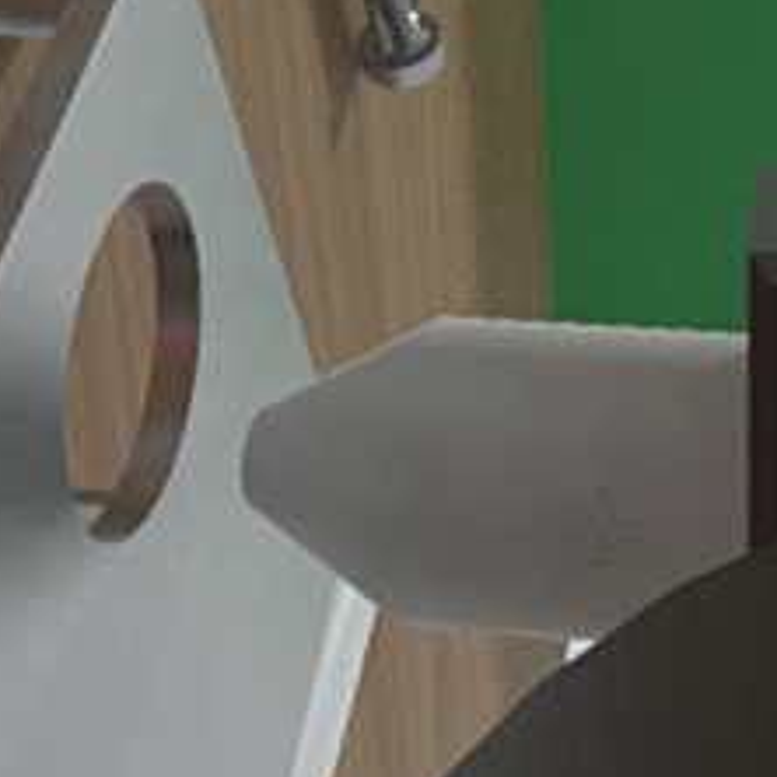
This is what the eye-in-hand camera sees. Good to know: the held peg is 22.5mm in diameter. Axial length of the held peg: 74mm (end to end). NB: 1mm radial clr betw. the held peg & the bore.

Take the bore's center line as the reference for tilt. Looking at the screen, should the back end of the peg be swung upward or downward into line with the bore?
upward

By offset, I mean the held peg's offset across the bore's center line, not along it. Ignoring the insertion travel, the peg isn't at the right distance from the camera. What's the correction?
Bring it closer to the camera.

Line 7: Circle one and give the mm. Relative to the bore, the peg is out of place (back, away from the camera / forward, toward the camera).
Back, away from the camera, 16.8 mm

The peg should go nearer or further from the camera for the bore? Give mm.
Nearer, 16.8 mm.

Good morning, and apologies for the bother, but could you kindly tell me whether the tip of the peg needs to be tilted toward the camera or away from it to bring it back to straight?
Toward

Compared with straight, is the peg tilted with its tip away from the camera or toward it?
It's tilted with its tip away from the camera.

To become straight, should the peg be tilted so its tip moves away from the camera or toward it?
It should be tilted so its tip moves toward the camera.

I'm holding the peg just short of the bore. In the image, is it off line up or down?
down
